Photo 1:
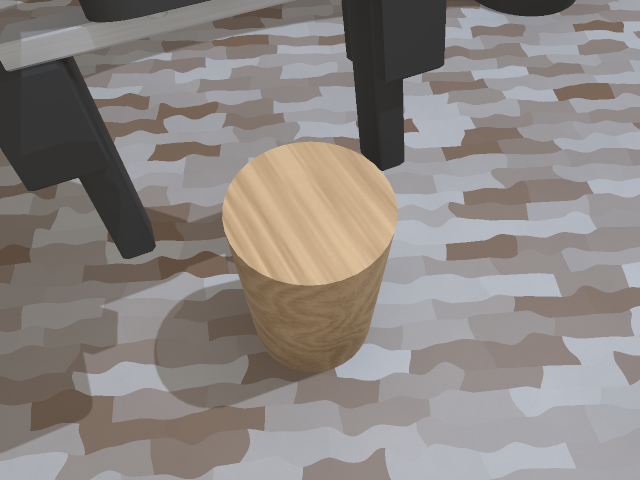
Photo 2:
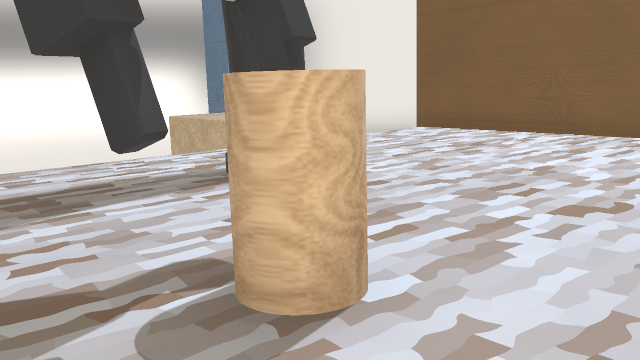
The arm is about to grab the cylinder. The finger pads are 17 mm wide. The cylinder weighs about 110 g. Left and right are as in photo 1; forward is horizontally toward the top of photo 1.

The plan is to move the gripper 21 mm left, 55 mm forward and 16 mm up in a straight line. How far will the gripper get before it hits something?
All the way
